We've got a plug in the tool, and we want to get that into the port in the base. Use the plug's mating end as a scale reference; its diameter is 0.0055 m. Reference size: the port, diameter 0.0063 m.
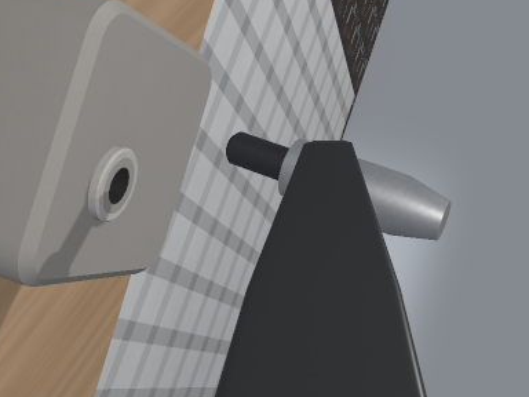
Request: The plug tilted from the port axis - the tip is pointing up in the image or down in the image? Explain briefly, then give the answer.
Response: Tip at [231, 146]
30 mm back along its center line: [404, 206]
If it were straight, that would be at [409, 197]
The difference has a component of 10.7 px down in the image
At about 6.54 px/mm, that's 10.7 / 6.54 = 1.6 mm
Its rear end leans asin(1.6 / 30) = 3° that way, so its tip points up in the image
Final answer: up
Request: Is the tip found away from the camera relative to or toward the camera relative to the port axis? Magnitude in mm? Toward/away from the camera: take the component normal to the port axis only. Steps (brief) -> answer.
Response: Tip at [231, 146], port at [119, 185]
Gap along the axis ≈ 15.3 mm
Pushed straight in, it lands at [147, 121]
Its miss has a component of 7.7 px away from the camera
Scale that way ≈ 2.67 px/mm
Offset = 7.7 / 2.67 = 2.9 mm
Final answer: away, 2.9 mm
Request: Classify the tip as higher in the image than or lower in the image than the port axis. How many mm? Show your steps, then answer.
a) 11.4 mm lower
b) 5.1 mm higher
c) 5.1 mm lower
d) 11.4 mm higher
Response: Tip at [231, 146], port at [119, 185]
Gap along the axis ≈ 15.3 mm
Pushed straight in, it lands at [147, 121]
Its miss has a component of 69.8 px up in the image
Scale that way ≈ 6.1 px/mm
Offset = 69.8 / 6.1 = 11.4 mm
Final answer: d
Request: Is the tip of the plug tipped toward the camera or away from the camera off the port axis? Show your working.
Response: Tip at [231, 146]
30 mm back along its center line: [404, 206]
If it were straight, that would be at [409, 197]
The difference has a component of 1.7 px toward the camera
At about 0.64 px/mm, that's 1.7 / 0.64 = 2.7 mm
Its rear end leans asin(2.7 / 30) = 5° that way, so its tip points away from the camera
Final answer: away
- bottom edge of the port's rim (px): [113, 204]
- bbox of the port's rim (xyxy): [108, 167, 129, 204]
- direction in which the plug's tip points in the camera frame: [-0.90, -0.31, 0.29]
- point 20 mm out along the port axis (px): [232, 221]
